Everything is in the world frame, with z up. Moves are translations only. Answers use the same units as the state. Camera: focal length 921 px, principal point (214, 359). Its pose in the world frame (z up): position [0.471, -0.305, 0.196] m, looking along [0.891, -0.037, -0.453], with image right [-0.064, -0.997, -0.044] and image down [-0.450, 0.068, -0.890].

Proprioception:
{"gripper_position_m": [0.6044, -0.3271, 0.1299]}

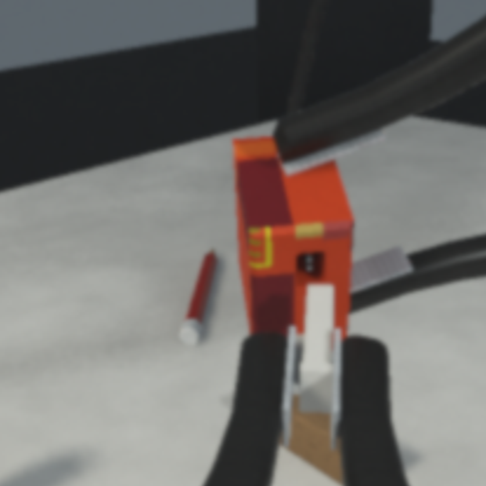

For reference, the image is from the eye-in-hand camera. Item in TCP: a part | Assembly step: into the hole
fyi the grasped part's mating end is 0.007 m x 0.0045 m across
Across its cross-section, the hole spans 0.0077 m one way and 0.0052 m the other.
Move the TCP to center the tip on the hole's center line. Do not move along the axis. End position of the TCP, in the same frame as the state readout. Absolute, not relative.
[0.6040, -0.3264, 0.1313]
